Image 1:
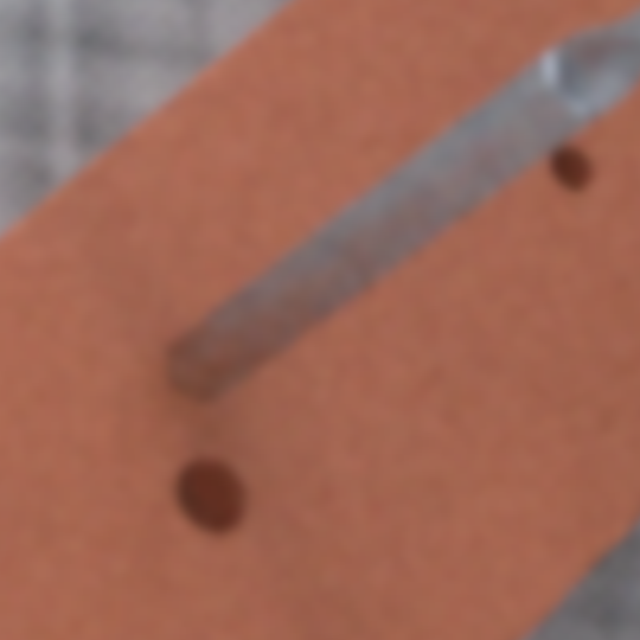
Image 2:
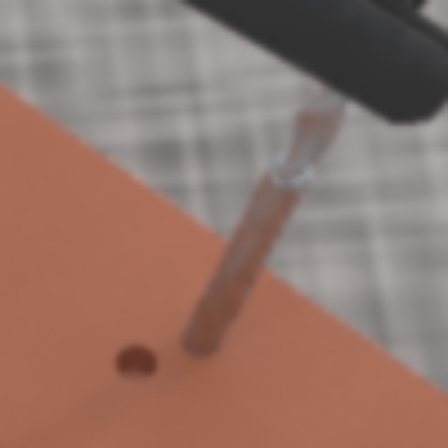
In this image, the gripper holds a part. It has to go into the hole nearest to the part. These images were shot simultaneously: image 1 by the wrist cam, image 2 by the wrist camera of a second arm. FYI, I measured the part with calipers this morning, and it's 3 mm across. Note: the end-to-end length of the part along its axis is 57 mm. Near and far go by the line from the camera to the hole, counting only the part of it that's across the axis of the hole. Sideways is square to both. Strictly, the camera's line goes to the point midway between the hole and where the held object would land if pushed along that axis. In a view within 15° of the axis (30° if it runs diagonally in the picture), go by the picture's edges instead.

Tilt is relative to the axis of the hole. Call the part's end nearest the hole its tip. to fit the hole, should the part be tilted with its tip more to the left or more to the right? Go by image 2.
right

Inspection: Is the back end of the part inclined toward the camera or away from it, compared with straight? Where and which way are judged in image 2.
The back end is inclined 8° toward the camera.

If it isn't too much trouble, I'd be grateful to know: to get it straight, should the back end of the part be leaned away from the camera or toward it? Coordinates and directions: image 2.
Away

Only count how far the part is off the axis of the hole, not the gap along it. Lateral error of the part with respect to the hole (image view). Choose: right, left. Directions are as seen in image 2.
Right

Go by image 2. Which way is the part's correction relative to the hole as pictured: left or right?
Left

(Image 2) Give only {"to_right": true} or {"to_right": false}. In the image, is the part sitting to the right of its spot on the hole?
{"to_right": true}

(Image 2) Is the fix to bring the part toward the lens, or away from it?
Toward the lens, 2.0 mm.

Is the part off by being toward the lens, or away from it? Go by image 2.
Away from the lens, 2.0 mm.

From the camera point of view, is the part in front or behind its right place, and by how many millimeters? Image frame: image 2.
Behind, 2.0 mm
